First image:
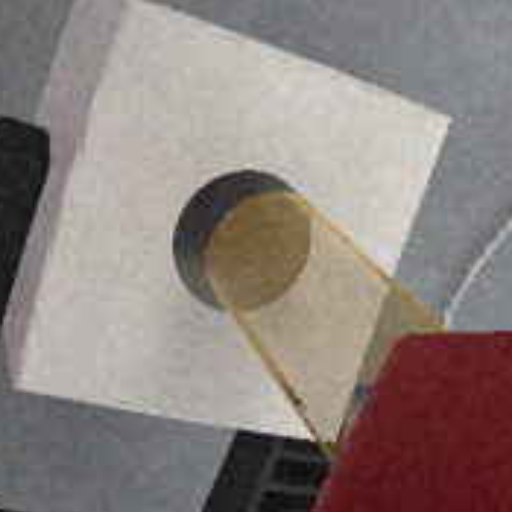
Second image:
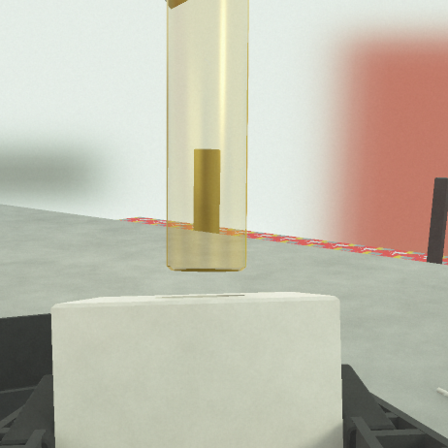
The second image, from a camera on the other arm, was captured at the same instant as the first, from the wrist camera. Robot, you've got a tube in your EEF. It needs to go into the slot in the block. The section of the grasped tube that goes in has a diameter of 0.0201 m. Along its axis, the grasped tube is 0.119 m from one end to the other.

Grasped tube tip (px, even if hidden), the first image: [267, 253]
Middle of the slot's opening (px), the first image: [243, 242]
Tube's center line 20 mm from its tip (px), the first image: [315, 309]
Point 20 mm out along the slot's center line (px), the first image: [284, 285]
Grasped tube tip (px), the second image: [206, 270]
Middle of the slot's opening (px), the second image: [200, 296]
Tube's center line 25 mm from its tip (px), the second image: [206, 169]
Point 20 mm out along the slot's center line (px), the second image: [197, 215]
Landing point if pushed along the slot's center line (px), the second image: [207, 296]
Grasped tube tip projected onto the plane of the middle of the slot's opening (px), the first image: [255, 240]

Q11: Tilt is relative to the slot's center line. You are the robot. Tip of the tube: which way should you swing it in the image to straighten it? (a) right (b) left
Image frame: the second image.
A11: a

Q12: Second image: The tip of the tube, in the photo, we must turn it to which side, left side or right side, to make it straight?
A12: right

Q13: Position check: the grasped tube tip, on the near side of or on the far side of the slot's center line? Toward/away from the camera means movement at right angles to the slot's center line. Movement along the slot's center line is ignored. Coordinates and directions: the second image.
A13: Far side

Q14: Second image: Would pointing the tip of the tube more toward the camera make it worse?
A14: No
